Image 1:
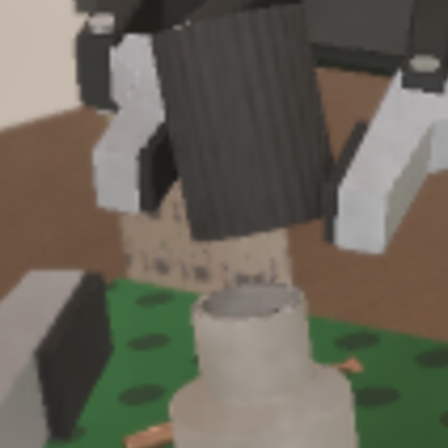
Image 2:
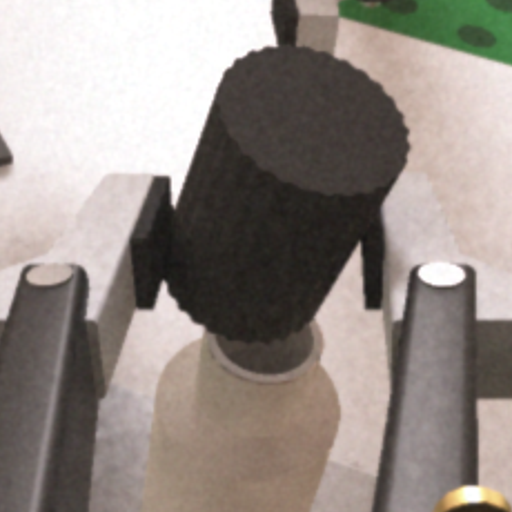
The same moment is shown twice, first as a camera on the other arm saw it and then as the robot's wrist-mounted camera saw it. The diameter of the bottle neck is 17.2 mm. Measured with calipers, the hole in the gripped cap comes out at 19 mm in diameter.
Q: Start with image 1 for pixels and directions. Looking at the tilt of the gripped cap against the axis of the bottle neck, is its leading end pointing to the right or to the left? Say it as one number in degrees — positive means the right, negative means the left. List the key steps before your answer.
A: Leading end at (267, 223)
30 mm back along its center line: (226, 21)
If it were straight, that would be at (247, 18)
The difference has a component of 20.8 px to the left
At about 7.04 px/mm, that's 20.8 / 7.04 = 3.0 mm
Its rear end leans asin(3.0 / 30) = 6° that way, so its leading end points to the right
Final answer: +6
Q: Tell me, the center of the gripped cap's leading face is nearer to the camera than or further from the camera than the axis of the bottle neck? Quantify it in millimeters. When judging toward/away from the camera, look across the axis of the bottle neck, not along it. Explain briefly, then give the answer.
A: Image 1: leading end at (267, 223), bottle neck at (247, 299)
Image 2: leading end at (243, 270), bottle neck at (264, 334)
Let g be the gap along the axis, d the offset away from image 1's camera, and s the offset to the right in image 1
s ≈ 4.2 mm
In image 1 it looks 10.7 mm out along the axis: 0.95 g + 0.32 d = 10.7
In image 2 it looks 7.7 mm out along the axis: 0.65 g - 0.68 d - 0.33 s = 7.7
Solving: g = 11.9 mm, d = -2.0 mm
Final answer: Nearer, 2.0 mm
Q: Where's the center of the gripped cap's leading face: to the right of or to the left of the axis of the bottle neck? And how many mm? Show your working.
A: Leading end at (267, 223), bottle neck at (247, 299)
Gap along the axis ≈ 11.9 mm
Pushed straight on, it lands at (276, 300)
Its miss has a component of 28.3 px to the right
Scale that way ≈ 6.68 px/mm
Offset = 28.3 / 6.68 = 4.2 mm
Final answer: Right, 4.2 mm
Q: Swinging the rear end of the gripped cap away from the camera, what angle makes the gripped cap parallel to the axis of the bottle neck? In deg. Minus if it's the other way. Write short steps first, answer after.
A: If it were straight, the gripped cap would be seen about 75° from end-on
It's seen about 84° from end-on
Its rear end leans 84 - 75 = 9° further from the camera, so its leading end points nearer to the camera
Final answer: -9
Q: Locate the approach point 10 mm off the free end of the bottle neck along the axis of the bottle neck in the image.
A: (240, 236)
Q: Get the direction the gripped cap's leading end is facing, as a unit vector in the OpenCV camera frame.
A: [0.18, 0.96, 0.23]
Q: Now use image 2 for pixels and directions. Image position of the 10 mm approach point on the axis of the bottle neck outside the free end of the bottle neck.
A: (275, 287)
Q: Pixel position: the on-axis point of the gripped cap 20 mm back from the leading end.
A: (288, 174)
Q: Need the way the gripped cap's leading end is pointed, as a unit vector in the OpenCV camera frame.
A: [-0.33, 0.59, 0.73]
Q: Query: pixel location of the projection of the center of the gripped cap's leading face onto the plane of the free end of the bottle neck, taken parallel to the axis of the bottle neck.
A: (232, 328)
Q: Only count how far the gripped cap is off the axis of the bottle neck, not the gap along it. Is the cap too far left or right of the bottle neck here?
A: left
